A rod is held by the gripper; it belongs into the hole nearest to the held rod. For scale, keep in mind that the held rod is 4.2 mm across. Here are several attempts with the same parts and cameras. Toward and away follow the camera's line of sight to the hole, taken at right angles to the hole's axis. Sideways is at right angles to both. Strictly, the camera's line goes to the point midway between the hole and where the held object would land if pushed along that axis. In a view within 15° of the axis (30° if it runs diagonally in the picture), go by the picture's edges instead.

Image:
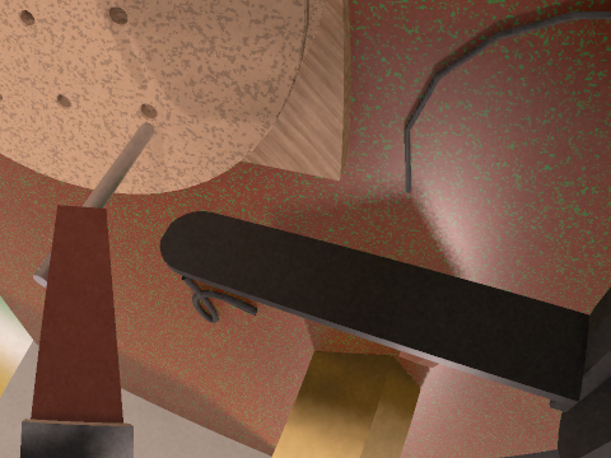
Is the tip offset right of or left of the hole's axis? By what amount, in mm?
Right, 2.5 mm
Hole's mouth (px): [147, 112]
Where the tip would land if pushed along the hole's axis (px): [156, 116]
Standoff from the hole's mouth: 3.9 mm

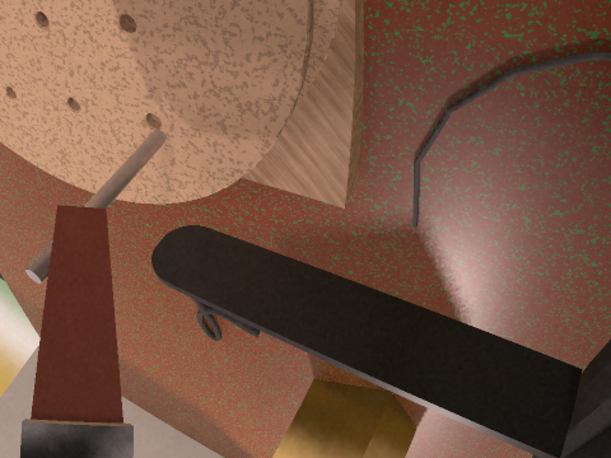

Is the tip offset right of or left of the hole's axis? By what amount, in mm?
Right, 3.9 mm
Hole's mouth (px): [152, 121]
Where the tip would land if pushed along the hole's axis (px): [167, 127]
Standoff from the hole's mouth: 2.9 mm

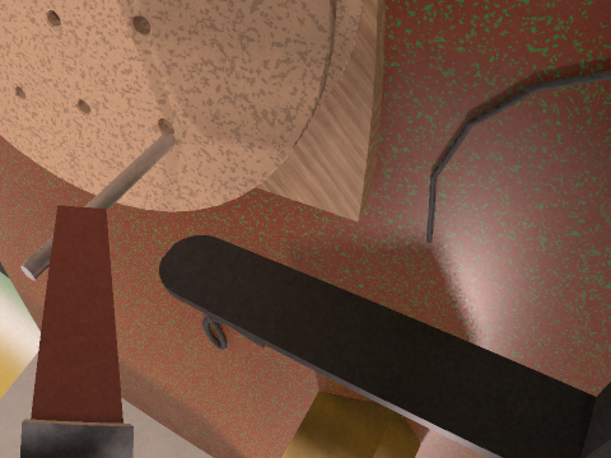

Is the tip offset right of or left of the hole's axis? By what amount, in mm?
Right, 3.1 mm
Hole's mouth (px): [164, 127]
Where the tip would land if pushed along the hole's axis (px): [174, 133]
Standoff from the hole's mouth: 1.3 mm
